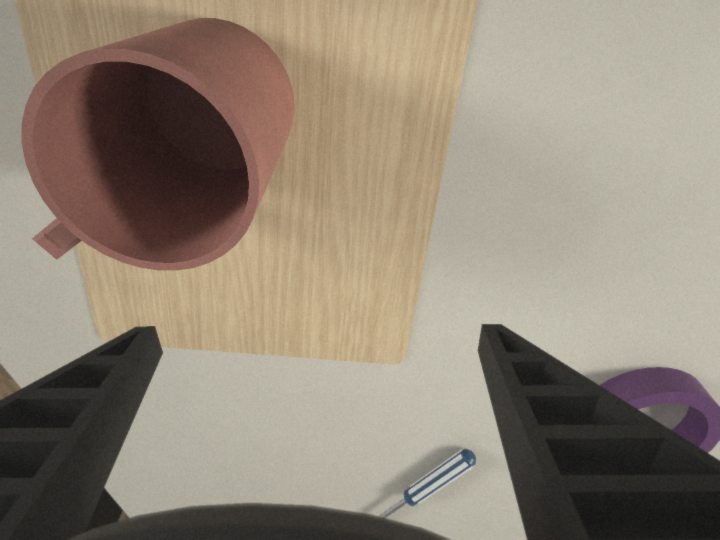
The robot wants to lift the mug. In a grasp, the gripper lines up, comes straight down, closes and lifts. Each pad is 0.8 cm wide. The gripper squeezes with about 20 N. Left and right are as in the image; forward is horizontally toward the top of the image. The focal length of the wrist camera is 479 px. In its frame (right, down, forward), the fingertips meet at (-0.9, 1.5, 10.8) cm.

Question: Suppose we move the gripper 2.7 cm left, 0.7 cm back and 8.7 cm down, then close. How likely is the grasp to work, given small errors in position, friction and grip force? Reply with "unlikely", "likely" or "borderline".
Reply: likely

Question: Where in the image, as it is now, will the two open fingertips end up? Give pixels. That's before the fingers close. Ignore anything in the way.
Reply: (175, 206) and (360, 204)

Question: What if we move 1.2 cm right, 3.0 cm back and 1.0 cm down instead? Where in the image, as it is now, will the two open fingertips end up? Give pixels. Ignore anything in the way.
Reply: (238, 397) and (499, 396)

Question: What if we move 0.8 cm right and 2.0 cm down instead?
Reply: (216, 288) and (492, 286)

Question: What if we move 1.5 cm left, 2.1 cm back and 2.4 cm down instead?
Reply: (155, 340) and (402, 339)

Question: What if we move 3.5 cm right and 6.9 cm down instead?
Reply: (331, 209) and (539, 207)

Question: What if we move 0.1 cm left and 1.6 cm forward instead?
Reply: (136, 279) and (484, 277)

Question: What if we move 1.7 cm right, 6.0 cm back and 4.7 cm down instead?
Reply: (285, 379) and (477, 378)

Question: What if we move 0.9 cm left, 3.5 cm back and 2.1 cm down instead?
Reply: (180, 383) and (420, 382)
